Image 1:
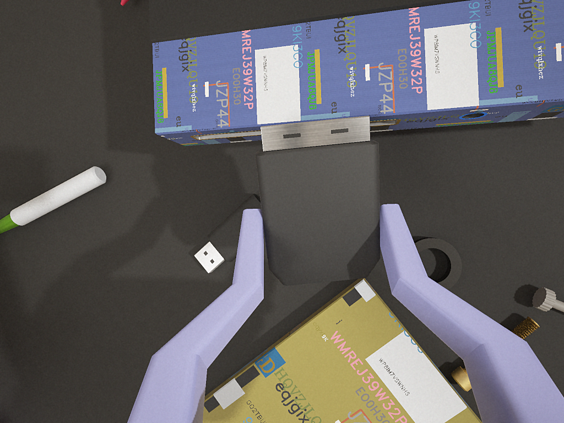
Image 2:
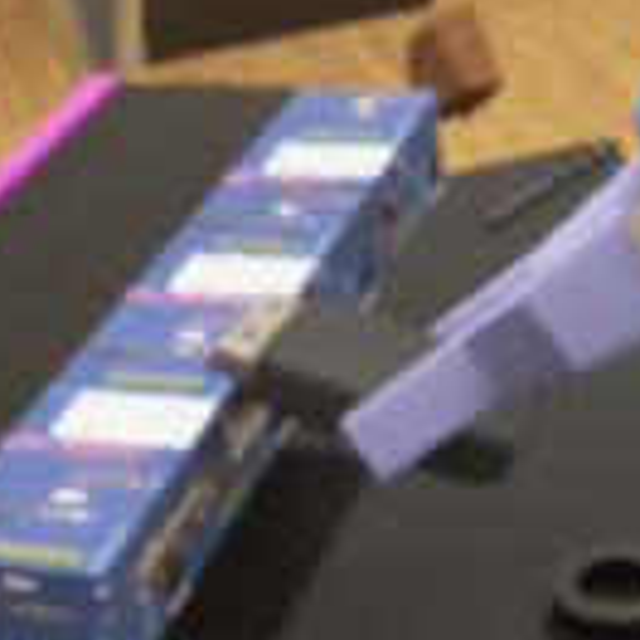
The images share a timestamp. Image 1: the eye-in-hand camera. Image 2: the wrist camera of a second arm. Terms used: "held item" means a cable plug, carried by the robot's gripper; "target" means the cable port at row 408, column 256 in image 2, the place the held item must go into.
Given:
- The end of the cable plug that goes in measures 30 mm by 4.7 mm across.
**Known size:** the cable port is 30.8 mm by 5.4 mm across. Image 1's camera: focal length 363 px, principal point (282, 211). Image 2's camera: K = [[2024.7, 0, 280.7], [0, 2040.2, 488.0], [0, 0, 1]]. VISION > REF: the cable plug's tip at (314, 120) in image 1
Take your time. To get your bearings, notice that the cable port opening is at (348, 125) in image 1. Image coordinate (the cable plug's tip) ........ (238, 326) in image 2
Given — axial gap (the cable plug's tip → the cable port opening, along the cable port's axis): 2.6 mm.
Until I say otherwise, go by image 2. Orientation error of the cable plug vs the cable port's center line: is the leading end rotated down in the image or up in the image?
up
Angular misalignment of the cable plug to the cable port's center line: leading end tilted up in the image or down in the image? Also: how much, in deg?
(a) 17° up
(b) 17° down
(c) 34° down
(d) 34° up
a
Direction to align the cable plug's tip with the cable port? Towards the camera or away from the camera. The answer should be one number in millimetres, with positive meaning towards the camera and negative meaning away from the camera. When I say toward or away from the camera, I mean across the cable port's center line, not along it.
-18.4
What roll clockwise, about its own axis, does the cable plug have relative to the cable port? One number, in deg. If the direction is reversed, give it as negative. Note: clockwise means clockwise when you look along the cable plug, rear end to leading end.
+11
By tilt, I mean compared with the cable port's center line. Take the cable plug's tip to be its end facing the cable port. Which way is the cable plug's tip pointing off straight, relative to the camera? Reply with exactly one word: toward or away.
toward
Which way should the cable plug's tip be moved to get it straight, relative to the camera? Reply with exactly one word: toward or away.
away
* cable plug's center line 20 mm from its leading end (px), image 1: (318, 189)
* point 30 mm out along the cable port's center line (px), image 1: (351, 216)
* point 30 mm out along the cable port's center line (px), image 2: (426, 421)
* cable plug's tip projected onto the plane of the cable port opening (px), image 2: (223, 325)
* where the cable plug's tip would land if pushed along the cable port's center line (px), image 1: (313, 111)
